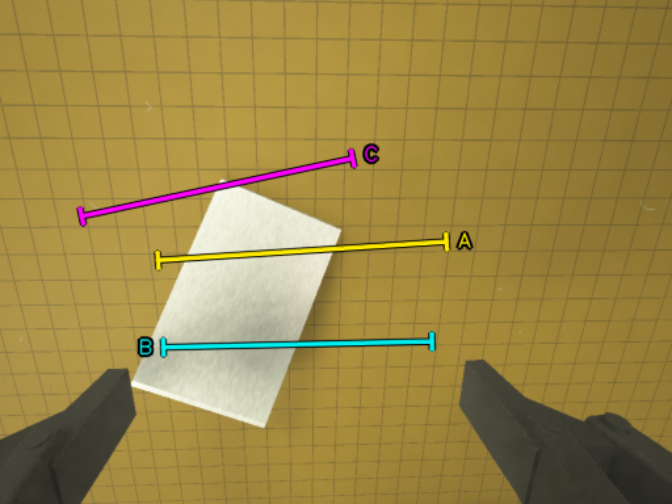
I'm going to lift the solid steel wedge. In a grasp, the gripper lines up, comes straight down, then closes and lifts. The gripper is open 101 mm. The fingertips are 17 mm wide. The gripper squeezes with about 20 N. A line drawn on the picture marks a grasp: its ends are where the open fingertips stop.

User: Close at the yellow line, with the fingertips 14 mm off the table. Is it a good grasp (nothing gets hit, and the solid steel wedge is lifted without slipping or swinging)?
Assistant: No.
